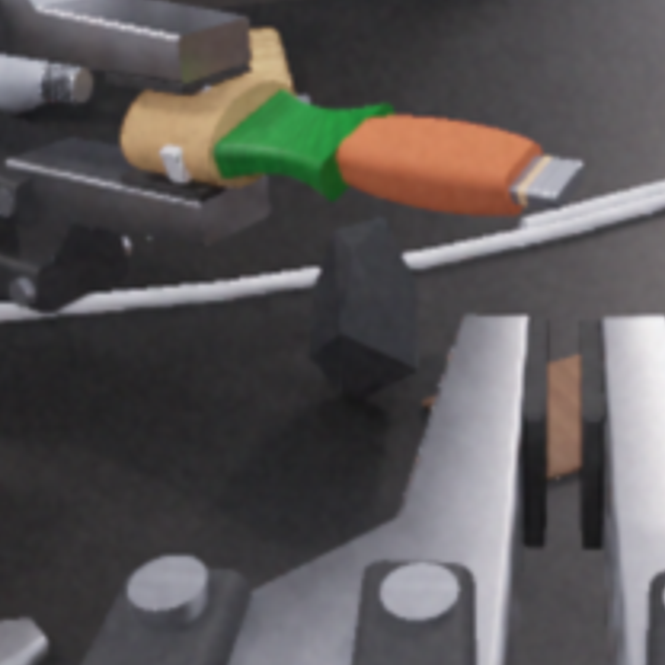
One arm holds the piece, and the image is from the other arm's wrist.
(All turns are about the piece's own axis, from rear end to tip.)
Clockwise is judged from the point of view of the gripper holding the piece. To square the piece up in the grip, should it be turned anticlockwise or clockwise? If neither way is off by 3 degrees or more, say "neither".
anticlockwise
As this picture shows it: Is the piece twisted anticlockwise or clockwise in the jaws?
anticlockwise
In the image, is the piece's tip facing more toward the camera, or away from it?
toward
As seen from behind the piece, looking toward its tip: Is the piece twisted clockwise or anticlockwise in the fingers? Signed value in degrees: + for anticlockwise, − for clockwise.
-17
